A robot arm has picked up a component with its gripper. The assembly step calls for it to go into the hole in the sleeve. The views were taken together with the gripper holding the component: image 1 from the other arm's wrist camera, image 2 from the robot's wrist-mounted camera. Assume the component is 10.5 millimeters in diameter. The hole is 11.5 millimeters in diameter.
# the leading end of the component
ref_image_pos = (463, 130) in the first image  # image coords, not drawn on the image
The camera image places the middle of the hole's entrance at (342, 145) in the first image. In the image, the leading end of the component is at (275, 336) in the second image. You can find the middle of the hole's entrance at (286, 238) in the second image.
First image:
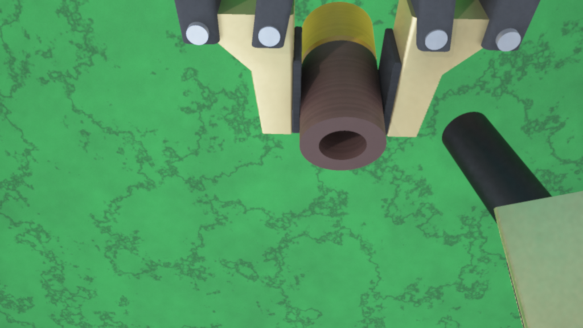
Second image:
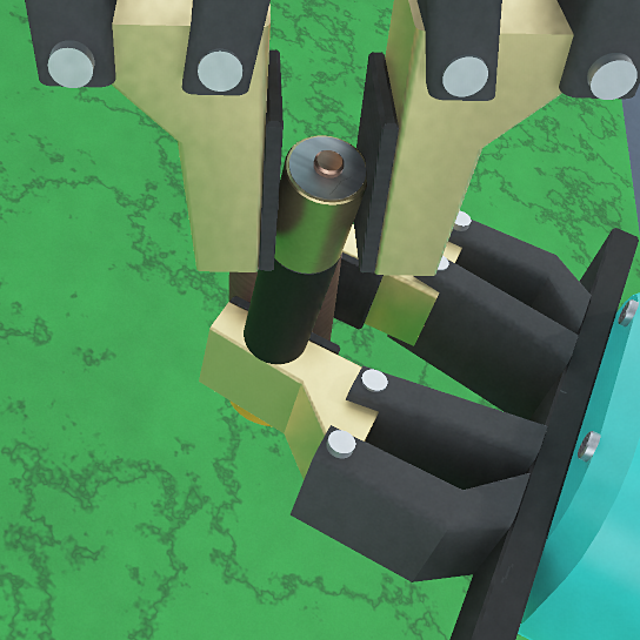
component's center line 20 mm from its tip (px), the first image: (512, 194)
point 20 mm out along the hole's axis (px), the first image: (346, 219)
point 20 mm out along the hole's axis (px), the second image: (293, 147)
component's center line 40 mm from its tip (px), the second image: (321, 187)
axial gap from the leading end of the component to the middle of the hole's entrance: 2 mm
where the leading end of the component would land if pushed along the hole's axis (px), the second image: (274, 345)
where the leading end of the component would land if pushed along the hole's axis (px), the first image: (461, 122)
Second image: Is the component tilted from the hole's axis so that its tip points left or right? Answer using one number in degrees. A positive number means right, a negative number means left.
-6.3
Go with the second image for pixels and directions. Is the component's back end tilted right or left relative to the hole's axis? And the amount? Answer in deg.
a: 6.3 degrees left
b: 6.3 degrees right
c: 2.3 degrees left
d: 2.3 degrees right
b
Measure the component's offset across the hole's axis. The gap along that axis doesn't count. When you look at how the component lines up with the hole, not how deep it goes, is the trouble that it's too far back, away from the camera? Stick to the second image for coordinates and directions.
No
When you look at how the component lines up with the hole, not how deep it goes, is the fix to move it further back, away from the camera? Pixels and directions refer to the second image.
Yes
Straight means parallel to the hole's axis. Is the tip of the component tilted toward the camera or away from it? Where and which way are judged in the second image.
away
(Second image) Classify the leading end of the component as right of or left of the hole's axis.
left
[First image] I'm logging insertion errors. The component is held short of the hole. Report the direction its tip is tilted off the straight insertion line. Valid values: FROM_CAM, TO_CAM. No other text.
FROM_CAM
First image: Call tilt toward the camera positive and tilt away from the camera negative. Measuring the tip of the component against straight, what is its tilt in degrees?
-8.0°
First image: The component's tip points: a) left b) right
a
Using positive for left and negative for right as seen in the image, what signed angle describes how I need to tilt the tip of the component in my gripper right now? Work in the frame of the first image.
-14.9°
